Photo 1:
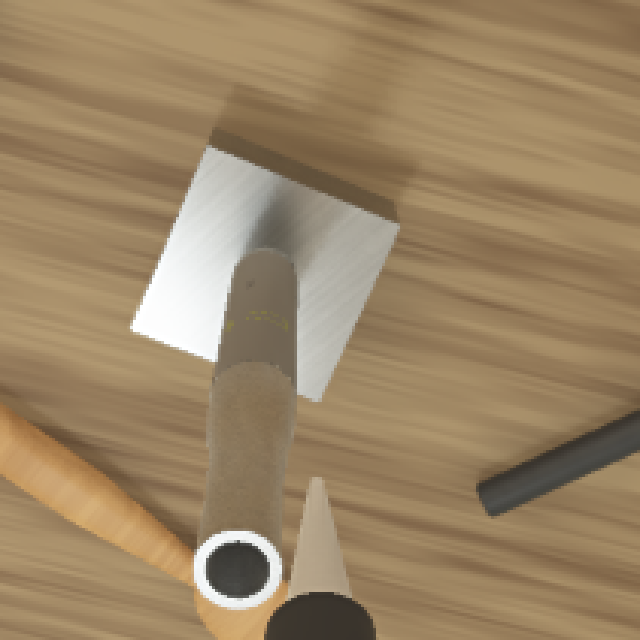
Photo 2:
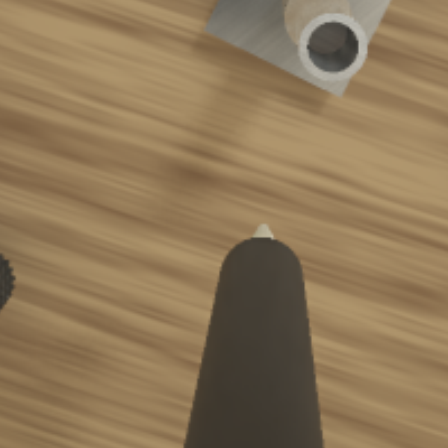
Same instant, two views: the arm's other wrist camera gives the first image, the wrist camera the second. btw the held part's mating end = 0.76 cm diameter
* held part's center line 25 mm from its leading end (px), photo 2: [261, 272]
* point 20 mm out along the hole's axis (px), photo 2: [340, 62]
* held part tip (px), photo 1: [316, 482]
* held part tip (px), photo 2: [263, 228]
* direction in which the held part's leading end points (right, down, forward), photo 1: [-0.01, -0.39, 0.92]
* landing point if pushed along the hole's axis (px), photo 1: [314, 399]
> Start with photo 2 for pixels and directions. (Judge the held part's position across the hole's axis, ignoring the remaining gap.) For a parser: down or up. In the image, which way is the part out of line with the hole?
down
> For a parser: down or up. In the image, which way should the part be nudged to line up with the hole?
up
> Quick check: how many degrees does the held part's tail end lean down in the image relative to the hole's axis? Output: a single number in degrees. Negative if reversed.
-5
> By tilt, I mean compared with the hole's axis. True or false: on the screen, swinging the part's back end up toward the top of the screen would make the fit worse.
True
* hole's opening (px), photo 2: [333, 47]
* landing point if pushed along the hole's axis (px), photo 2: [265, 185]
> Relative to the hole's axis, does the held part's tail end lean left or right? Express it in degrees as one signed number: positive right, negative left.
0
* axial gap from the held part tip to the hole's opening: 25.0 mm
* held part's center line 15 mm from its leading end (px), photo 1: [318, 558]
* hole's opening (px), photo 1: [237, 570]
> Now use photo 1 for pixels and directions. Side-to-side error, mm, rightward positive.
9.6 mm
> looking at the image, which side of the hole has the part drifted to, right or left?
right
